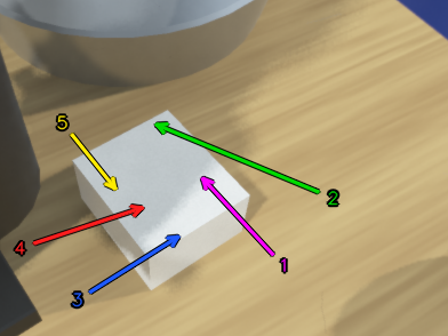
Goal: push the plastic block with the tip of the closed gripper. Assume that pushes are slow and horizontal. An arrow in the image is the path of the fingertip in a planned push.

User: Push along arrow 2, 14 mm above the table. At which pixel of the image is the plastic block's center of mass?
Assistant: (159, 196)

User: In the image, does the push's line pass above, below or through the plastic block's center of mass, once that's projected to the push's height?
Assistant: Above it

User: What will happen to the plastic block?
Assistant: It slides, and turns counterclockwise by about 15° (seen from above).
